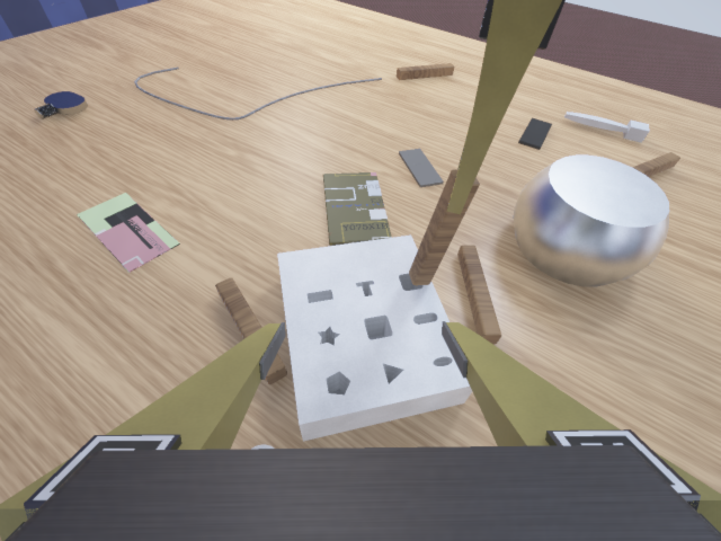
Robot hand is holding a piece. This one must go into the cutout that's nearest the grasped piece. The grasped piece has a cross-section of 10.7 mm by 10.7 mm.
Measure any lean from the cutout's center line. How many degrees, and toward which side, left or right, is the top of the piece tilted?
7 degrees, right
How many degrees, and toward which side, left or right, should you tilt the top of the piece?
7 degrees, left
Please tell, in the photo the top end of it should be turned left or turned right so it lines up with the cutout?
left
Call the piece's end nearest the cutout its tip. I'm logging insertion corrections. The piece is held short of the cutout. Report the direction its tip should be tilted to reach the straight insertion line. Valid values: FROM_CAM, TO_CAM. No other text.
FROM_CAM
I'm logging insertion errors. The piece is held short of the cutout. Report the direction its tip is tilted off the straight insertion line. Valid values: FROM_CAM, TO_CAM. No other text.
TO_CAM
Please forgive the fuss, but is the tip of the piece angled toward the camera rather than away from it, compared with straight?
Yes
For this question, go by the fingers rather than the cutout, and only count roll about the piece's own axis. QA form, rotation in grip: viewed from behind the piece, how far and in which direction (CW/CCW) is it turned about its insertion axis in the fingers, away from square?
28° CCW
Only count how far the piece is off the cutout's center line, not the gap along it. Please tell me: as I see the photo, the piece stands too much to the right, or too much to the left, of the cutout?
Too much to the right
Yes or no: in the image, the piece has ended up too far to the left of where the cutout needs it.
No
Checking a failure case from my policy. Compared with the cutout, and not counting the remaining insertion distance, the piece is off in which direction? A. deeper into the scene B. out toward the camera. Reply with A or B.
A
